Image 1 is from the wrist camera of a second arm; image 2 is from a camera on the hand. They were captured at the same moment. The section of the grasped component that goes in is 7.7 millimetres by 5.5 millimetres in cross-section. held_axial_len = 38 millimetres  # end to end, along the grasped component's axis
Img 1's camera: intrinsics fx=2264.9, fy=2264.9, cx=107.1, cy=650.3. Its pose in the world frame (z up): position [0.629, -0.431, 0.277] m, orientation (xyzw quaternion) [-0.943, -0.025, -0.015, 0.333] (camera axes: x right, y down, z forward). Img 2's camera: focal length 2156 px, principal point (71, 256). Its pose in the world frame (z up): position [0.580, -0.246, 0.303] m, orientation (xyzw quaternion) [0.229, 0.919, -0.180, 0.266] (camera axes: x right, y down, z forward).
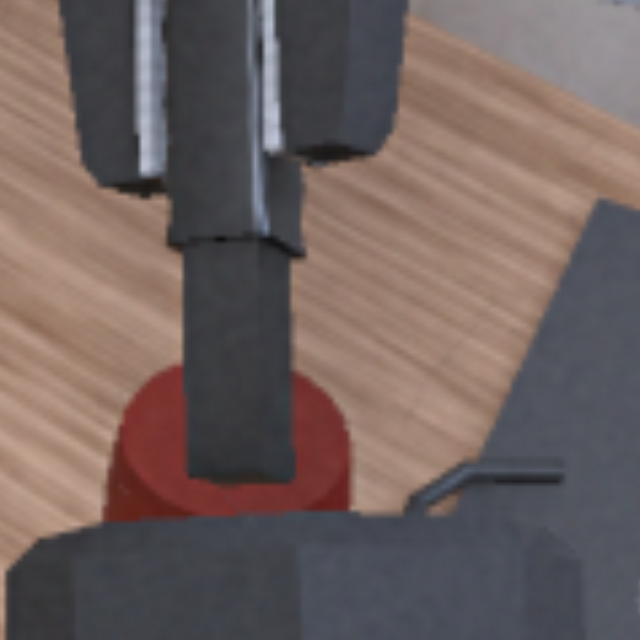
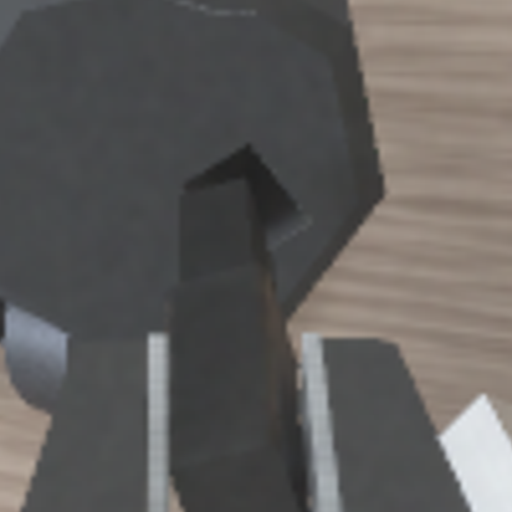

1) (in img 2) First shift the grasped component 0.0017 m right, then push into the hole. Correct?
No. Roll the grasped component 18.2° counterclockwise, as seen from its tail end. Then make that move, and push it straight in.

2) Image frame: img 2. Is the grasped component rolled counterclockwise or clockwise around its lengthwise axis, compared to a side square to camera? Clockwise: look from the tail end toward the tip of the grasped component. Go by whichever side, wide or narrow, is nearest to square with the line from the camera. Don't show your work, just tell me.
Counterclockwise

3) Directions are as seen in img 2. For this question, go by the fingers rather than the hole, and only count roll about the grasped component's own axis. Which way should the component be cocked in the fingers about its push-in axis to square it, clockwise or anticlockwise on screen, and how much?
clockwise, 16.1°

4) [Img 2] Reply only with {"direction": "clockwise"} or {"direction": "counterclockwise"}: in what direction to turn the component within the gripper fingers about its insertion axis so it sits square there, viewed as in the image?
{"direction": "clockwise"}
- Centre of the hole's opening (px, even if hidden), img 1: (224, 541)
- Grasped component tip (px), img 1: (241, 480)
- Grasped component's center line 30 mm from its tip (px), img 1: (233, 55)
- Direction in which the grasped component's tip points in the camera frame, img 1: [0.02, 1.00, -0.02]
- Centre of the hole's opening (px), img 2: (246, 204)
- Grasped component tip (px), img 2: (226, 225)
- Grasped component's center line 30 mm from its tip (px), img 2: (238, 439)
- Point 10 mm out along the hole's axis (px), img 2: (251, 265)
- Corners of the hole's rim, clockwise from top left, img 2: (182, 186), (249, 144), (310, 222), (243, 263)
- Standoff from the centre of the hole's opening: 0.0042 m
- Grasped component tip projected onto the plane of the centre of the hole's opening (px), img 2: (224, 200)
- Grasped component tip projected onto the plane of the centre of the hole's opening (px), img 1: (242, 539)
